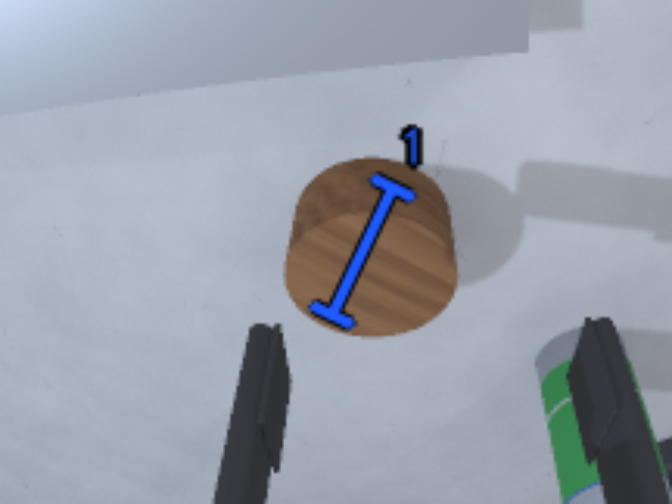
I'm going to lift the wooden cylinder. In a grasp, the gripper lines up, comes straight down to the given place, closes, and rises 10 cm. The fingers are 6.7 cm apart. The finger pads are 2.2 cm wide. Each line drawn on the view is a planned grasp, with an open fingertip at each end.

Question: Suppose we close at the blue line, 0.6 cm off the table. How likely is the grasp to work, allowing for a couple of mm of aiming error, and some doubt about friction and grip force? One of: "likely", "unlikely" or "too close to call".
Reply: unlikely
